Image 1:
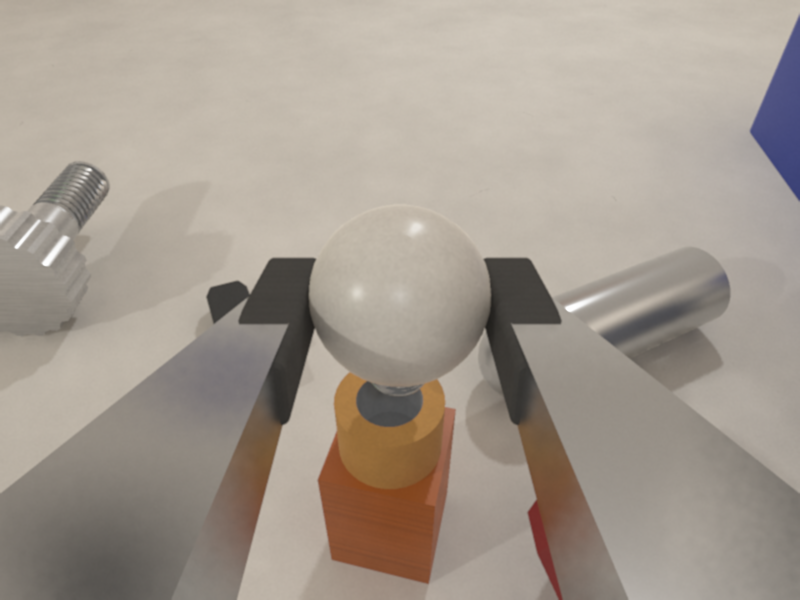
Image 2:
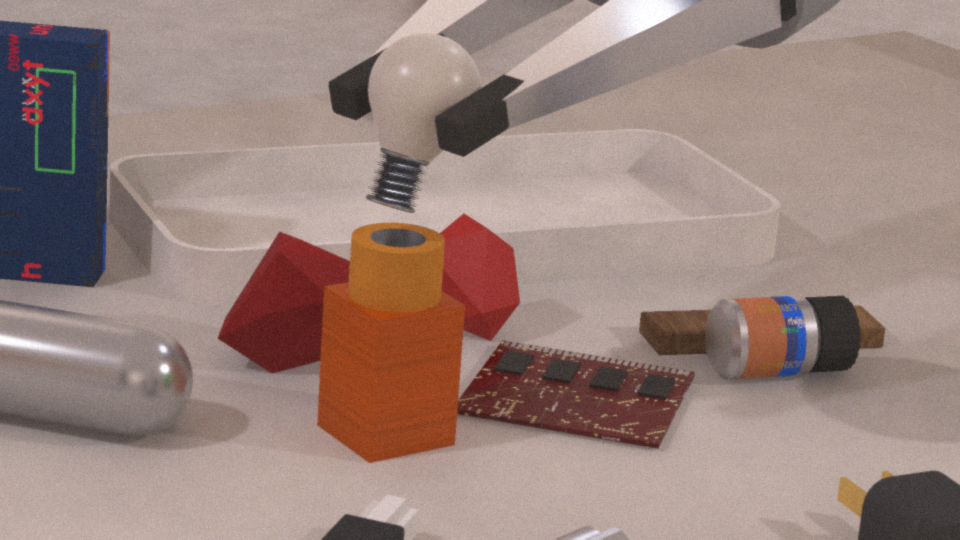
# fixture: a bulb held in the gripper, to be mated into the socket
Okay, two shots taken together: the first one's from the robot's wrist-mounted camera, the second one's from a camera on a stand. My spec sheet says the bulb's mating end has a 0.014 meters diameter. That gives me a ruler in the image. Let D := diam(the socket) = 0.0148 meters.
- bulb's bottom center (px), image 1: (398, 366)
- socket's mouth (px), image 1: (389, 399)
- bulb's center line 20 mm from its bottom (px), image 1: (399, 325)
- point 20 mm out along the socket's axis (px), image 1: (388, 334)
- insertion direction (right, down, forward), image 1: [0.00, 0.75, 0.66]
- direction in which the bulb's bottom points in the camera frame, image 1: [-0.01, 0.47, 0.88]
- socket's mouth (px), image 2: (398, 237)
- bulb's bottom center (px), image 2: (389, 206)
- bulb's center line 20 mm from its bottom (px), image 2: (412, 132)
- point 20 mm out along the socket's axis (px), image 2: (402, 164)
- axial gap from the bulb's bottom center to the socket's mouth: 8.6 mm
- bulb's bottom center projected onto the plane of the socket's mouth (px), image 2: (387, 237)
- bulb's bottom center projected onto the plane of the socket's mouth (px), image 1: (398, 392)

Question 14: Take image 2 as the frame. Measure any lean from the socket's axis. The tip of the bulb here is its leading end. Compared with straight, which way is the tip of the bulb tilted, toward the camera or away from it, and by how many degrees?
Toward the camera, 16°

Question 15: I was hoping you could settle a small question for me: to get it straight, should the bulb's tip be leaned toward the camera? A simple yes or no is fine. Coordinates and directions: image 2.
No

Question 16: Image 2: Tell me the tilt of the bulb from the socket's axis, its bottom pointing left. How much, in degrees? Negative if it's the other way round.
13

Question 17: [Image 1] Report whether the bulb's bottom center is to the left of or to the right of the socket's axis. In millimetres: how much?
2.0 mm right

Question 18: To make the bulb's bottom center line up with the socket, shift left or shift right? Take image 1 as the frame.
left

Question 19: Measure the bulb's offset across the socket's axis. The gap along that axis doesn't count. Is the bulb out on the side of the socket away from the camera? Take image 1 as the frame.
Yes

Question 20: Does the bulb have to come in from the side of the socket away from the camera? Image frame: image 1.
Yes
